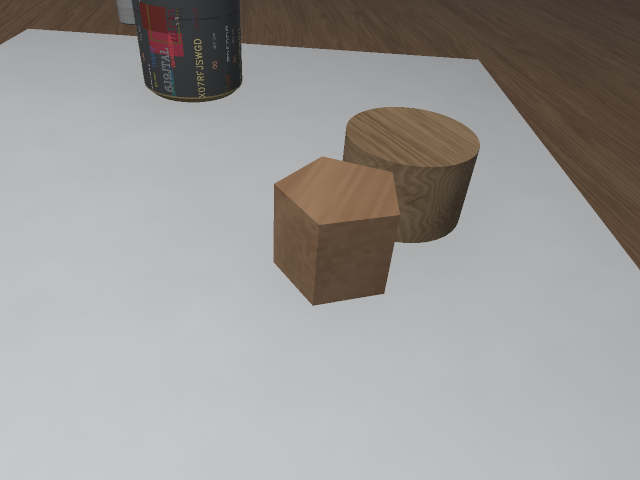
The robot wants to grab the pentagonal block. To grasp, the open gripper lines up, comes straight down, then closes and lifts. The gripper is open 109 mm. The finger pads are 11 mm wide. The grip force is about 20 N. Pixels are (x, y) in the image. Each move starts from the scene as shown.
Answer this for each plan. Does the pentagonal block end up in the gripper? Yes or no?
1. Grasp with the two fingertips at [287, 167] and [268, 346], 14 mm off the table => No
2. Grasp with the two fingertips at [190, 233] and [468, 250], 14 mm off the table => Yes
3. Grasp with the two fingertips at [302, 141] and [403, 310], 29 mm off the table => Yes
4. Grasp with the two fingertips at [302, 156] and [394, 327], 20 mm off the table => Yes
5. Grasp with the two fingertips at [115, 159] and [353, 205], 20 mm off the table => No
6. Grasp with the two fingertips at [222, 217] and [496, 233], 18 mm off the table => Yes
